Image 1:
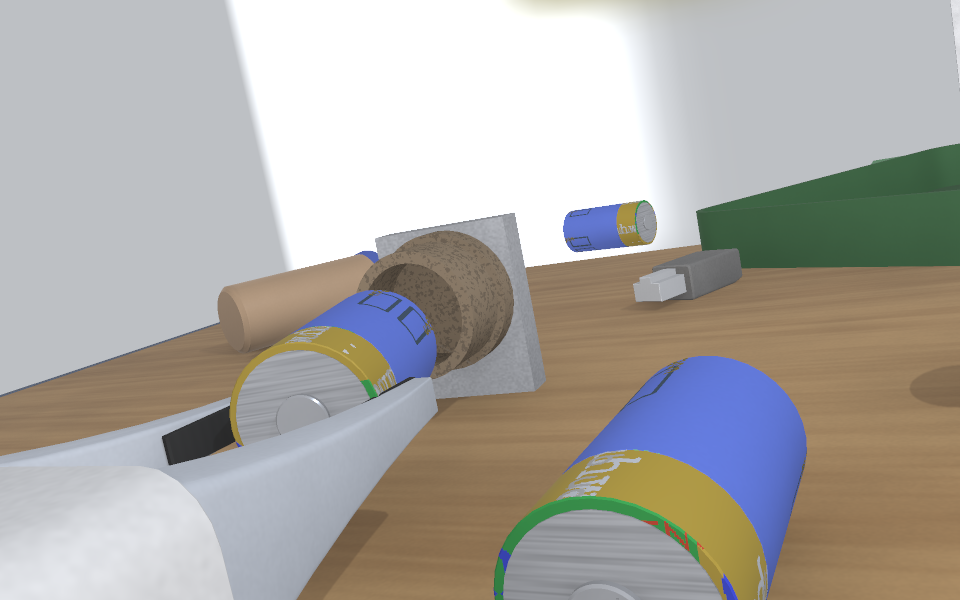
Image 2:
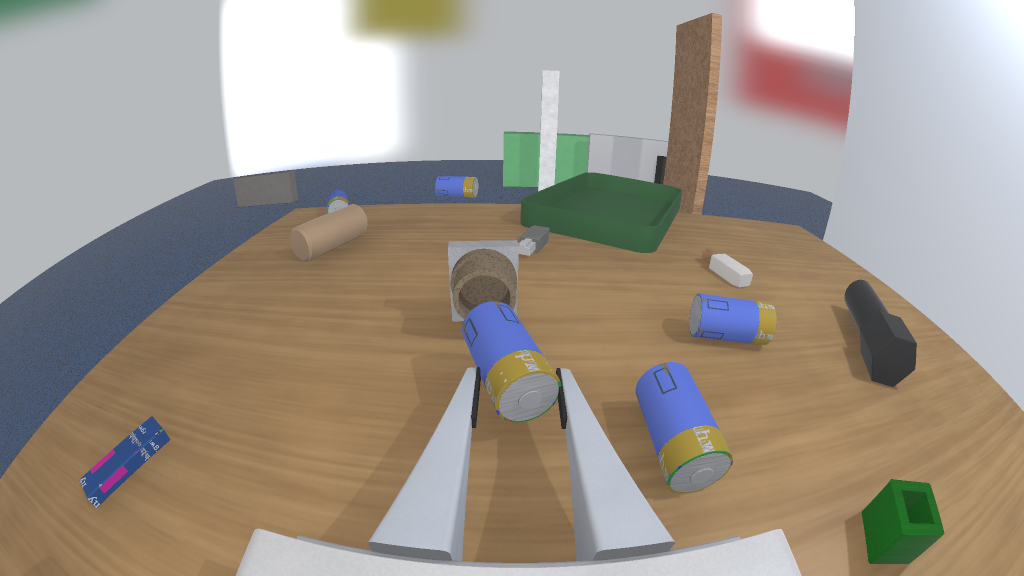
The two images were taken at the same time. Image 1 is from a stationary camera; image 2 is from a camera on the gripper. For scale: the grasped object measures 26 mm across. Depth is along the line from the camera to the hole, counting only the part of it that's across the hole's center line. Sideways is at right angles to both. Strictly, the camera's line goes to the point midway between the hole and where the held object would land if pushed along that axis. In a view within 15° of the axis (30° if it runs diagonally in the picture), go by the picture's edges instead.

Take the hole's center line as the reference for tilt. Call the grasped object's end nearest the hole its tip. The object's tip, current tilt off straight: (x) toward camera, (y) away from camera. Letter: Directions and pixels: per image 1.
y

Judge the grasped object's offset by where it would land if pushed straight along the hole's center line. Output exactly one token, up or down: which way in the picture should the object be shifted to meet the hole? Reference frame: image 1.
up

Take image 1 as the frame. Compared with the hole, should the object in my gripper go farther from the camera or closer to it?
It should go farther from the camera.

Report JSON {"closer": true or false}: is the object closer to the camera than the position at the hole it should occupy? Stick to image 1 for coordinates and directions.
{"closer": true}

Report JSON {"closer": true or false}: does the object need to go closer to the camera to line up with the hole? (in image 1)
{"closer": false}
